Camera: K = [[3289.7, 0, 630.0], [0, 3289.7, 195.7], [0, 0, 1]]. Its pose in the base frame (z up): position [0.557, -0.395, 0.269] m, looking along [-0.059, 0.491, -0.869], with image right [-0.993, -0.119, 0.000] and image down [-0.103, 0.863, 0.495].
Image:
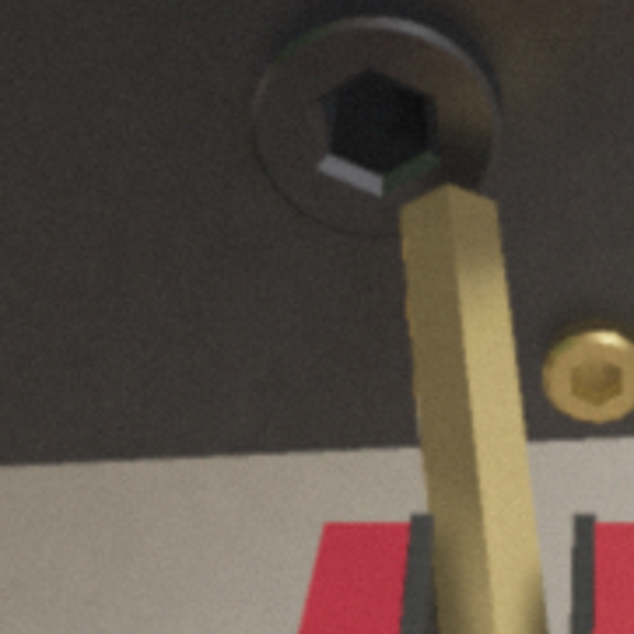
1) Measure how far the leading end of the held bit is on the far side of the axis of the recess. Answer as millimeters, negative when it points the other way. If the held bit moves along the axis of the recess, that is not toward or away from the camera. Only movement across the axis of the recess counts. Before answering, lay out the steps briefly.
Tip at (448, 221), recess at (375, 132)
Gap along the axis ≈ 3.2 mm
Pushed straight in, it lands at (451, 191)
Its miss has a component of 49.7 px away from the camera
Scale that way ≈ 16.19 px/mm
Offset = 49.7 / 16.19 = 3.1 mm
=> 3.1
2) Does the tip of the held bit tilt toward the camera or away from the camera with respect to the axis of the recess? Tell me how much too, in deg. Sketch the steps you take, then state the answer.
If it were straight, the held bit would be seen about 30° from end-on
It's seen about 40° from end-on
Its back end leans 40 - 30 = 10° away from the camera, so its tip points toward the camera
=> 10° toward
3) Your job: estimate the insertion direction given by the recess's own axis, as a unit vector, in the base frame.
[0.00, 0.00, -1.00]
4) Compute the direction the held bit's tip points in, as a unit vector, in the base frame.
[0.13, -0.16, -0.98]
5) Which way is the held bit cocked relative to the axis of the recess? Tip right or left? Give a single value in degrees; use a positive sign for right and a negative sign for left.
-8
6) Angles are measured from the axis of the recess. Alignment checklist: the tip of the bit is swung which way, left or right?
left
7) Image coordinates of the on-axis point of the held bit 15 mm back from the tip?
(469, 415)
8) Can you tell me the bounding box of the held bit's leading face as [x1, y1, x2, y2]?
[400, 182, 495, 260]
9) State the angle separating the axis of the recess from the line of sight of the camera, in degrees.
29
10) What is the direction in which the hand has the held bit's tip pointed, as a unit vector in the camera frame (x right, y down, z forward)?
[-0.11, -0.64, 0.76]
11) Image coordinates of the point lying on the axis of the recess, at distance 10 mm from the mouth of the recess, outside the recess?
(362, 226)
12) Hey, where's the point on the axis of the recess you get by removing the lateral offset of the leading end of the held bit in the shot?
(371, 162)
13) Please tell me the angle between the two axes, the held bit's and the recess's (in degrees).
12
